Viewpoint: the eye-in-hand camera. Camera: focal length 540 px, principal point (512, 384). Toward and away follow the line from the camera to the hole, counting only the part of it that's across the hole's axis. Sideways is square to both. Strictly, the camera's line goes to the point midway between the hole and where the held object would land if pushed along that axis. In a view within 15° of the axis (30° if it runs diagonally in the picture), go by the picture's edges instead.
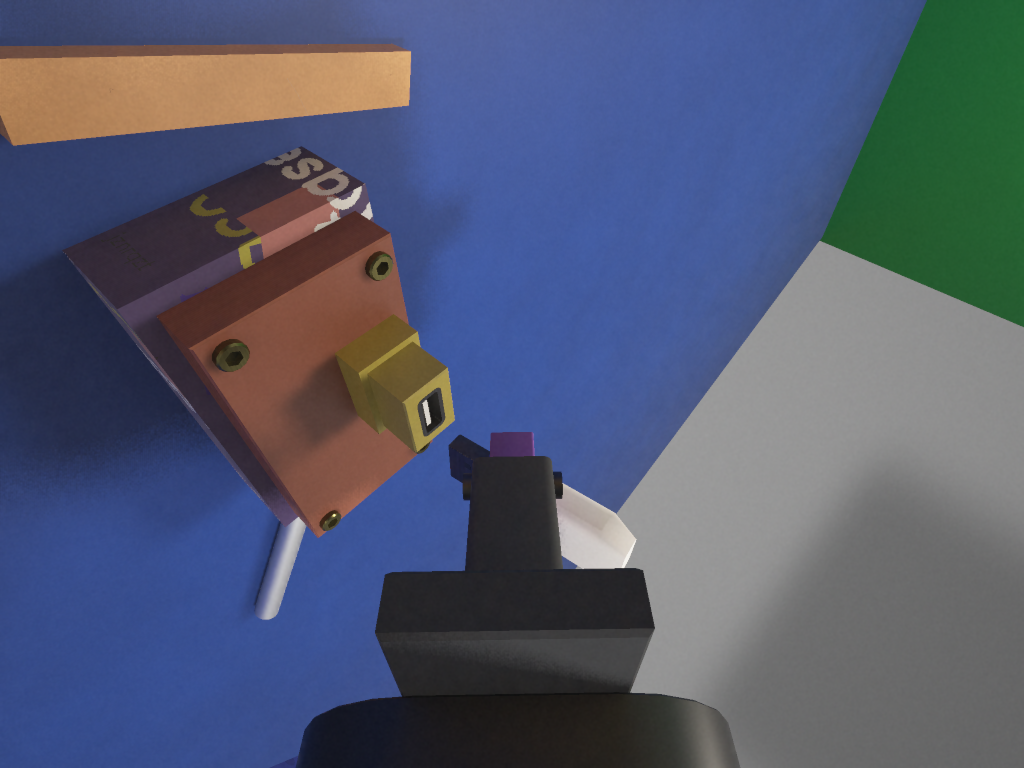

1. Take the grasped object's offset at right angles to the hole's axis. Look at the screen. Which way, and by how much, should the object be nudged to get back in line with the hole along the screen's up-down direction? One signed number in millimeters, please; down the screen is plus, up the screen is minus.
-4.4 mm
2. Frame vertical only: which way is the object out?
Toward the bottom
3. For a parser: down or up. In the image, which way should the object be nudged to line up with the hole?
up
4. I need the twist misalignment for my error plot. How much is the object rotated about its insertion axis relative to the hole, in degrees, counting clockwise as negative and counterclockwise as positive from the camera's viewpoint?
-6°
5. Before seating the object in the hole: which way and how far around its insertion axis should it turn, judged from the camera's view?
counterclockwise 6°
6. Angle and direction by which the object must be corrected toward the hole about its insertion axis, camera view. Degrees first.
6° counterclockwise
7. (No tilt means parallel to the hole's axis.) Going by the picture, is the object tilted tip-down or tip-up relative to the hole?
tip-down
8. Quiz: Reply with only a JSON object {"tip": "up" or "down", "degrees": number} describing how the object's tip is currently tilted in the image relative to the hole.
{"tip": "down", "degrees": 8}
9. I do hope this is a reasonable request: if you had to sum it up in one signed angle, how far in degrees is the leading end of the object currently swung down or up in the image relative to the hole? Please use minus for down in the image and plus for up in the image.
-8°
